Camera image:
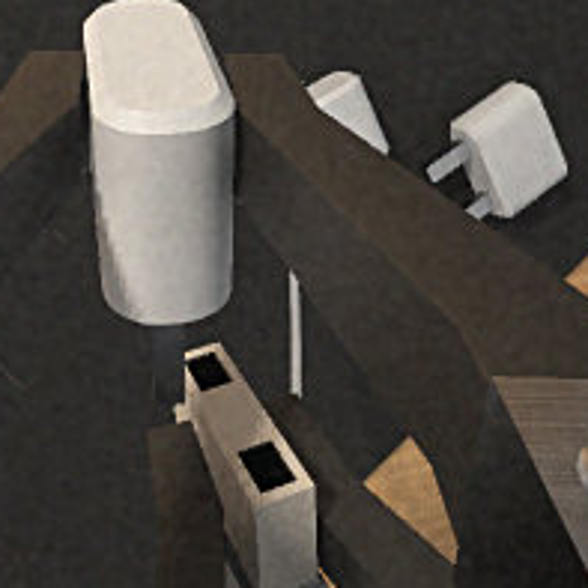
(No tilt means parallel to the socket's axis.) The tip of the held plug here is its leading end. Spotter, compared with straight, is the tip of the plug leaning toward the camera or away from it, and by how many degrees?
Away from the camera, 2.6°
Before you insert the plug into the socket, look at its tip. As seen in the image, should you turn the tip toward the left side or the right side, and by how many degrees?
The right side, 3.8 degrees
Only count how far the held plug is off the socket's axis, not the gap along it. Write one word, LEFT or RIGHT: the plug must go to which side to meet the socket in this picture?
RIGHT
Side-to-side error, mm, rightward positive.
-10.9 mm
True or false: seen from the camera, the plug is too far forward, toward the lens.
True
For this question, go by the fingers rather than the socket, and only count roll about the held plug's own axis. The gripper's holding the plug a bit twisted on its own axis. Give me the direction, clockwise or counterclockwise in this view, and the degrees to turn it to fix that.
Clockwise, 7.2°
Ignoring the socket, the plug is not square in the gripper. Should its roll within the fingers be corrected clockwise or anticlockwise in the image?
Clockwise
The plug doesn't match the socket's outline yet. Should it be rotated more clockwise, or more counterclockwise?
It should be rotated more counterclockwise.
